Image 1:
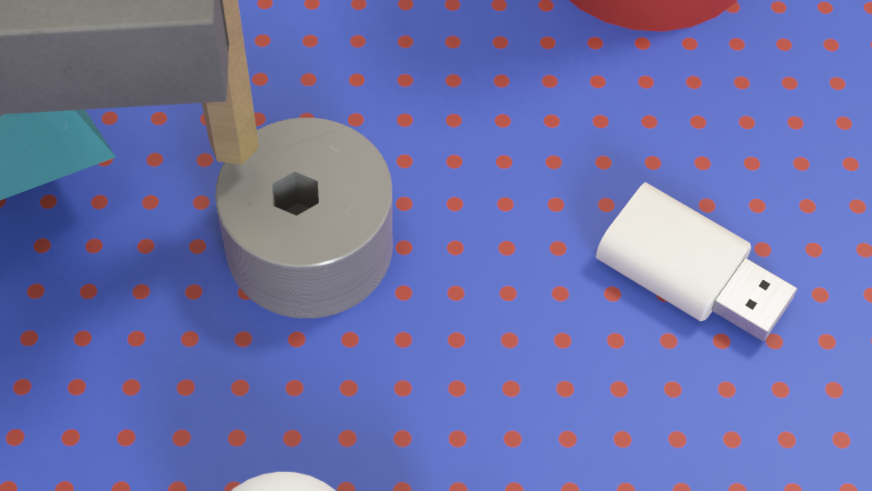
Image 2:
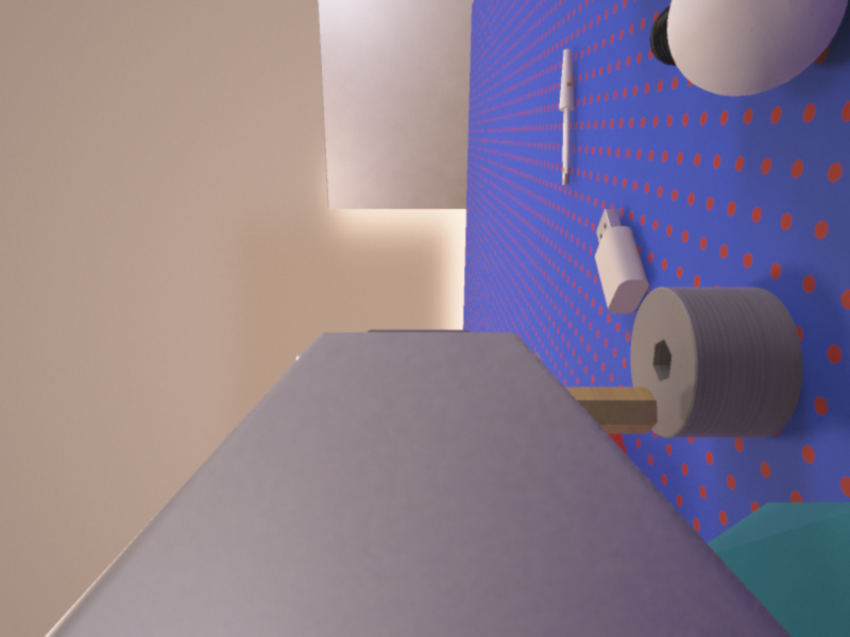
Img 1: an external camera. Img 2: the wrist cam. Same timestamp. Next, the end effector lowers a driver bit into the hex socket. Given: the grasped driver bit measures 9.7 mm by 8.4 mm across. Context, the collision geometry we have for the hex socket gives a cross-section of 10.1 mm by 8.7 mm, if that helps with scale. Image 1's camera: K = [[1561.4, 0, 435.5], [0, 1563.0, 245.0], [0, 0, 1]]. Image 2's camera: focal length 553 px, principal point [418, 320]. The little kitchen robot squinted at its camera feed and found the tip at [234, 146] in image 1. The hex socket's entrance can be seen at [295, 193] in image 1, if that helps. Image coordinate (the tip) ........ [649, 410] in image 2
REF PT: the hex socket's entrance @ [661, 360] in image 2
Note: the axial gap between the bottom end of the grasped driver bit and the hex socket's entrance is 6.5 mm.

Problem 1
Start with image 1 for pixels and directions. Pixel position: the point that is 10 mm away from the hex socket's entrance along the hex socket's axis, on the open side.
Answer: [292, 164]
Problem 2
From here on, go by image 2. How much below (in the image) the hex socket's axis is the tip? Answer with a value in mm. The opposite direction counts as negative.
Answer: 10.7
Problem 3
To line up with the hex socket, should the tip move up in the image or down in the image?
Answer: up
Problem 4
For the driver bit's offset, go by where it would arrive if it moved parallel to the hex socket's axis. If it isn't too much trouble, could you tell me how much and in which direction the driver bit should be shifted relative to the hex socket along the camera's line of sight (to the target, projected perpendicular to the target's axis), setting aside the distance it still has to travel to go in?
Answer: 7.7 mm away from the camera
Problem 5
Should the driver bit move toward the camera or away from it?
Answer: away
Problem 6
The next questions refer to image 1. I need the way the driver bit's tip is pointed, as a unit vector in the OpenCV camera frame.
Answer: [-0.02, 0.50, 0.86]
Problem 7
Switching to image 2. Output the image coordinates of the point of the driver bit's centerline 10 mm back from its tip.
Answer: [601, 410]
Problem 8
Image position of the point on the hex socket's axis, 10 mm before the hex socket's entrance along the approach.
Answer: [617, 360]
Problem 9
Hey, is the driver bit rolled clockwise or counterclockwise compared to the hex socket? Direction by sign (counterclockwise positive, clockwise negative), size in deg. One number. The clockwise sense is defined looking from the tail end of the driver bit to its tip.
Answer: 17
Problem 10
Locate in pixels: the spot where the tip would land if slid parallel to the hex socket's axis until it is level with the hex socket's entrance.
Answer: [680, 410]
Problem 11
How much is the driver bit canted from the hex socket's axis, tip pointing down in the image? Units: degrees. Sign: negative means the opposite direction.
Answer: 0
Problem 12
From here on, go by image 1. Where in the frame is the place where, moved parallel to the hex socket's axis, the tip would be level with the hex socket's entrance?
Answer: [237, 165]
